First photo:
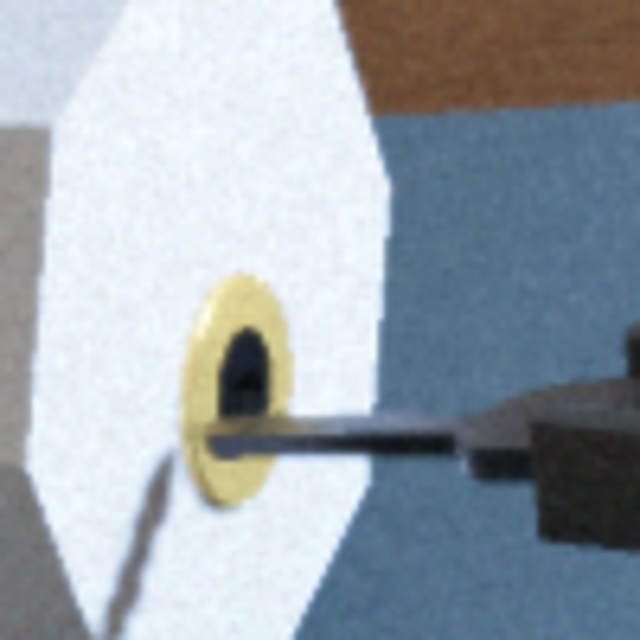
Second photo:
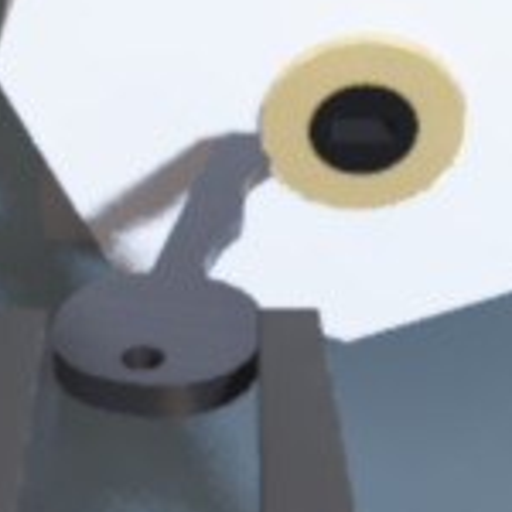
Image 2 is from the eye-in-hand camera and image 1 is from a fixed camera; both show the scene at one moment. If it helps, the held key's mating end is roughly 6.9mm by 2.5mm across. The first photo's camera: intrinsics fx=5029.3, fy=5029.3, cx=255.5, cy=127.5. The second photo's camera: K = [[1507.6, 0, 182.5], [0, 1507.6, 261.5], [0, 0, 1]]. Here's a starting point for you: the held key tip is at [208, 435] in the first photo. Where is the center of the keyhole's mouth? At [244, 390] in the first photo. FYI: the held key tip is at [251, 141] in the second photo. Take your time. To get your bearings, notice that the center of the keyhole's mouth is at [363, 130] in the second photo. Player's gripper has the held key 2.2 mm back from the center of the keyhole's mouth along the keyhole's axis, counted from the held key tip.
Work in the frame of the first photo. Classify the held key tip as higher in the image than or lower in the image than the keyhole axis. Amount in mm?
4.8 mm lower
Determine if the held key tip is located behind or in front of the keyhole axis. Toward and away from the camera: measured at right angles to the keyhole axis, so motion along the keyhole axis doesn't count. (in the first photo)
In front
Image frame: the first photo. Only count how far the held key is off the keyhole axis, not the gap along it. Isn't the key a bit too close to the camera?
Yes
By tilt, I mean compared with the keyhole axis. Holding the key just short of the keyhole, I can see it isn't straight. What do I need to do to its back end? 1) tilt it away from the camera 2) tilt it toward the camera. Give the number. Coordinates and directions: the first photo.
1
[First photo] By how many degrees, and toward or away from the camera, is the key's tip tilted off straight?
14 degrees, away from the camera.
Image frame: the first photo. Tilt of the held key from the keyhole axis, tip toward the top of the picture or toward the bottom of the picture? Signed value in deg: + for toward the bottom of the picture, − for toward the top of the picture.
4
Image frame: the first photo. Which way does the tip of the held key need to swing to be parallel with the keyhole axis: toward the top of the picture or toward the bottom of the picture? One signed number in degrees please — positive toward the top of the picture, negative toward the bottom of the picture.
4
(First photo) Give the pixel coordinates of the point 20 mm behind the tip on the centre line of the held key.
[367, 433]
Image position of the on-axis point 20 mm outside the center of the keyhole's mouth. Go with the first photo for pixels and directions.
[425, 403]
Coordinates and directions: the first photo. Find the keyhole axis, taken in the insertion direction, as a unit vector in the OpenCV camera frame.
[-0.90, -0.05, 0.43]
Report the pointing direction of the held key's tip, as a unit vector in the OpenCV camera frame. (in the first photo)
[-0.77, 0.05, 0.63]
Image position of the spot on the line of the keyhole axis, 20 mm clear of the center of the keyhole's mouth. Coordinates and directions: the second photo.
[374, 237]
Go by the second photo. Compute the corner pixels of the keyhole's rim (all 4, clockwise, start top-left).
[331, 119], [396, 118], [395, 140], [330, 141]
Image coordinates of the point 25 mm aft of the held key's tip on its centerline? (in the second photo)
[203, 245]
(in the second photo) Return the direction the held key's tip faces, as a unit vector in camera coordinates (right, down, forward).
[0.23, -0.48, 0.84]
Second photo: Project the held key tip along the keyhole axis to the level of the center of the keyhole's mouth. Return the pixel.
[251, 130]
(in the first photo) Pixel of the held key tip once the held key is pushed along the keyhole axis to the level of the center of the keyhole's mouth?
[188, 434]
